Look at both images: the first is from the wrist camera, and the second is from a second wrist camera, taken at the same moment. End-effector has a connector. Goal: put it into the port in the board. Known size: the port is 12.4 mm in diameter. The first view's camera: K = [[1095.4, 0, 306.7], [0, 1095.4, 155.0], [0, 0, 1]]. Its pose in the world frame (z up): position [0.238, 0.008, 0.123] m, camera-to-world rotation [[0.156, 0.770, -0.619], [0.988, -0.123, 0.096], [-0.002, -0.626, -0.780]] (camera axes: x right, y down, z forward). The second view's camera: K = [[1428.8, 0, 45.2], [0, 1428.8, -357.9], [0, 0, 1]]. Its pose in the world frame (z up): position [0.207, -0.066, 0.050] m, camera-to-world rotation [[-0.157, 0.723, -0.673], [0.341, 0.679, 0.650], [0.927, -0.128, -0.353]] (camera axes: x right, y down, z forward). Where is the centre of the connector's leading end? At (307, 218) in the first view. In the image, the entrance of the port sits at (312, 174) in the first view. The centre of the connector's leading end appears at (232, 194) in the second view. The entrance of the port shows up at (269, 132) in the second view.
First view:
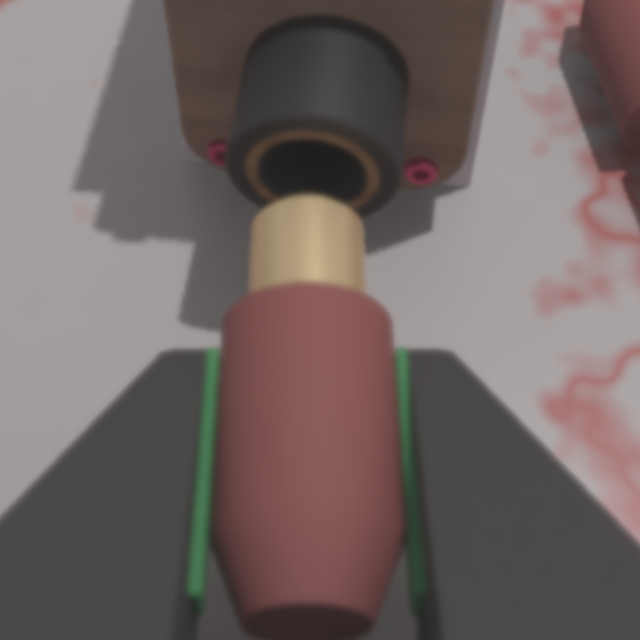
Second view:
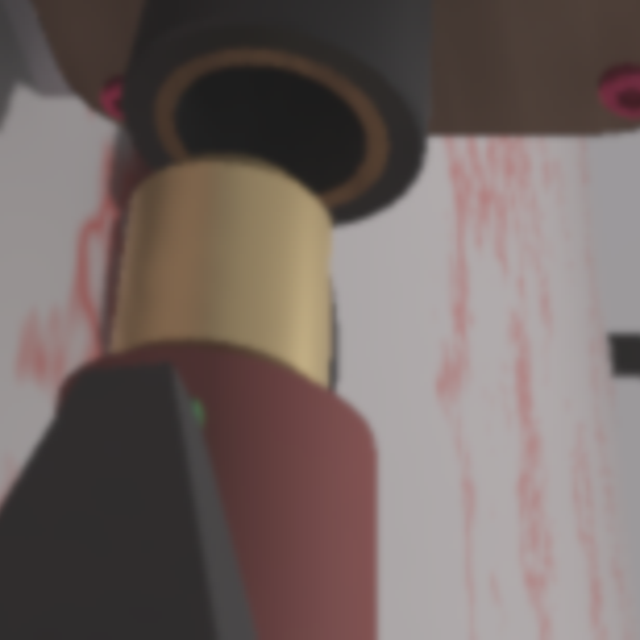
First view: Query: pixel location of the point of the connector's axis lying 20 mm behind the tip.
(307, 383)

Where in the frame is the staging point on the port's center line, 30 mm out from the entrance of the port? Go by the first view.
(274, 428)

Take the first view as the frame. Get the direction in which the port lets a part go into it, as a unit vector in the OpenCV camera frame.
[0.12, -0.77, 0.62]

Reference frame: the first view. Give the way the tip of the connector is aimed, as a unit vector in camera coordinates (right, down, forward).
[0.00, -0.76, 0.65]

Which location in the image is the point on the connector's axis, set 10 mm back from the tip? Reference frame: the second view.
(219, 355)

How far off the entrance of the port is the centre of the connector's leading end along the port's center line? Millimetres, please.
5 mm

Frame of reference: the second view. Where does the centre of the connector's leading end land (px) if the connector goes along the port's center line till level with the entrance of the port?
(242, 132)

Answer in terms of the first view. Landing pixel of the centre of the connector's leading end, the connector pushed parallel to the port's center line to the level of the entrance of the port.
(312, 184)

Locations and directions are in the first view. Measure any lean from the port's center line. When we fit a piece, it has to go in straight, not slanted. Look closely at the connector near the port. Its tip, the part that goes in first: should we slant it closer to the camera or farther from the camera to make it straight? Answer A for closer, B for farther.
A

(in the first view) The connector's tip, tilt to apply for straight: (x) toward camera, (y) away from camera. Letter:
x

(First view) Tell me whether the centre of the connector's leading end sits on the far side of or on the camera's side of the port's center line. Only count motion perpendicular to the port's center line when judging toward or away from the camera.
Far side

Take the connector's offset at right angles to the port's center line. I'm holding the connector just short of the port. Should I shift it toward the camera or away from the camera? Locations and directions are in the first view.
I should shift it toward the camera.
